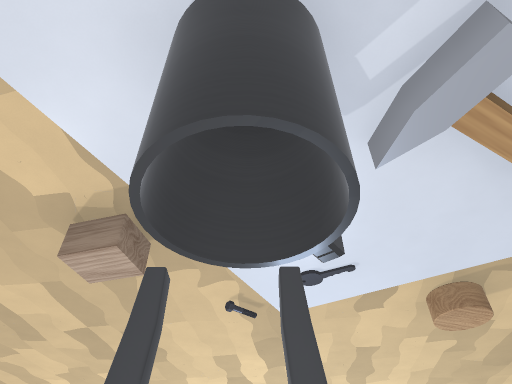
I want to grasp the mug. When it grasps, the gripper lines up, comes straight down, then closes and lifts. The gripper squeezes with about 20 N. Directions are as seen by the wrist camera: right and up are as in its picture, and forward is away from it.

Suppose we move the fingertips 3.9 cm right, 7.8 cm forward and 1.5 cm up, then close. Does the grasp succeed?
No
